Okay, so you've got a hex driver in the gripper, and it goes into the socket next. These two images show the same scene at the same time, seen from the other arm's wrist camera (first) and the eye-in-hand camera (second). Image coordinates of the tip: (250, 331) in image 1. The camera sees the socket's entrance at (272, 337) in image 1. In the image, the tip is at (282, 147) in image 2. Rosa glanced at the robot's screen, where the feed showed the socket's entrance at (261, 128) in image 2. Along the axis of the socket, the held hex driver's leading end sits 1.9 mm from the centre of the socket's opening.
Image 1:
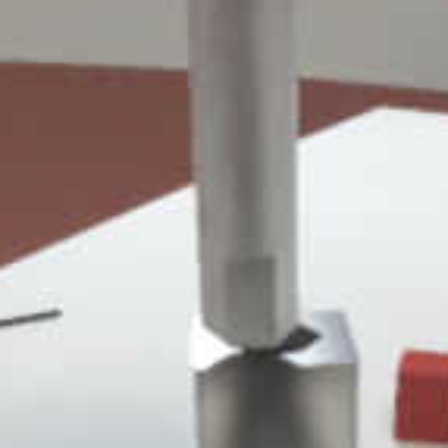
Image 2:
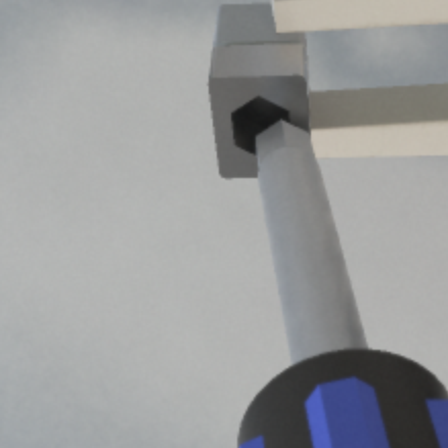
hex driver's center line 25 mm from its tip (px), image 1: (243, 87)
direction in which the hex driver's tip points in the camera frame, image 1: [0.03, 0.86, 0.51]
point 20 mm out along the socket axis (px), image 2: (259, 188)
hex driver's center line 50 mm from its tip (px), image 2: (322, 323)
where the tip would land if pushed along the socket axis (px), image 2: (283, 142)
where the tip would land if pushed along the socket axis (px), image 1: (250, 349)
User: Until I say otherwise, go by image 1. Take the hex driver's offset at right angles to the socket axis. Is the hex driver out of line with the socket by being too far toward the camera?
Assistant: Yes
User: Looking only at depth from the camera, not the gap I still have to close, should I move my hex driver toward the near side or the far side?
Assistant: Toward the far side.
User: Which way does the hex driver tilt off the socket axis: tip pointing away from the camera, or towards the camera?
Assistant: away
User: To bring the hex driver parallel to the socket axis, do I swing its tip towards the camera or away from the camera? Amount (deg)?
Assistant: towards, 6°
